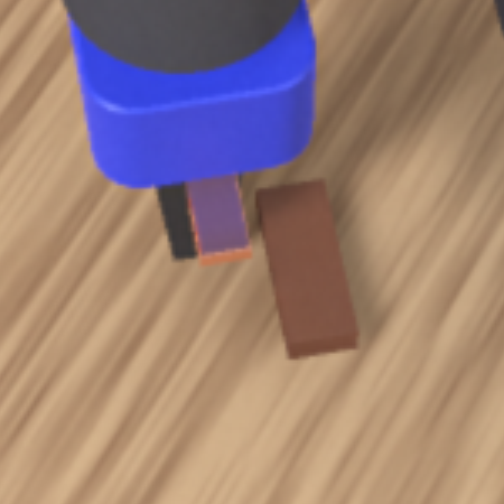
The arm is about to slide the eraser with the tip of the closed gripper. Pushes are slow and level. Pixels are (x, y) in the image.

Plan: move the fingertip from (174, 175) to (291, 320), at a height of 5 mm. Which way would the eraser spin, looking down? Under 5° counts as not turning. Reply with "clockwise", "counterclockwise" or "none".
counterclockwise
